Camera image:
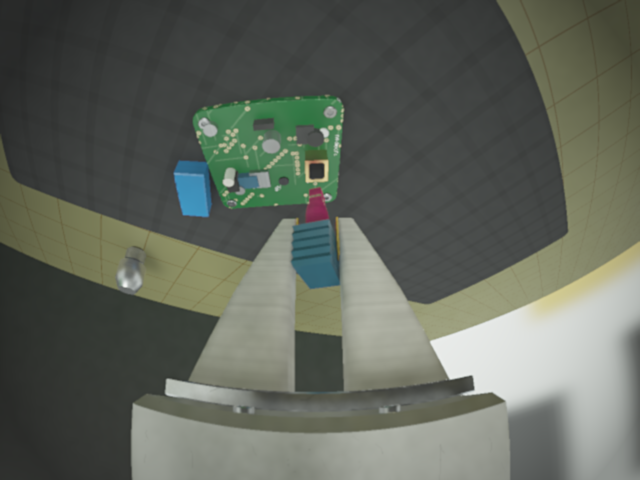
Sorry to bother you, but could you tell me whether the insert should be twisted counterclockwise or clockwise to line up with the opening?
Clockwise
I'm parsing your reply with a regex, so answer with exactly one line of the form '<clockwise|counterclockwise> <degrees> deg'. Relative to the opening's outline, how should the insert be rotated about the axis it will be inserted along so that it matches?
clockwise 15 deg
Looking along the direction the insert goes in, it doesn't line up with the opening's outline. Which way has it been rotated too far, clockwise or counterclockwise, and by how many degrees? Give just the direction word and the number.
counterclockwise 15
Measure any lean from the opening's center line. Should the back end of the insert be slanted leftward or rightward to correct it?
It should be slanted rightward.
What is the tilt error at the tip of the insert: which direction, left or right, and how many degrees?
Right, 3°
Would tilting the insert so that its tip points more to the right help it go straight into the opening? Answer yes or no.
no
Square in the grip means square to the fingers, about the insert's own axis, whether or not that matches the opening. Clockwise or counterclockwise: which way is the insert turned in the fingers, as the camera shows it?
counterclockwise
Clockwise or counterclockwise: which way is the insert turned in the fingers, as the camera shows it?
counterclockwise
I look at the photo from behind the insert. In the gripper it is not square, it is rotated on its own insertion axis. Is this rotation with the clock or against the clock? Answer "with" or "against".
against
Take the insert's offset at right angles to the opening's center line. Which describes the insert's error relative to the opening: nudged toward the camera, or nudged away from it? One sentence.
It's nudged away from the camera.
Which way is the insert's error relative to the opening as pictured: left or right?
Left
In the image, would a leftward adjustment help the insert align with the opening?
No
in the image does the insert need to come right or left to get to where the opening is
right
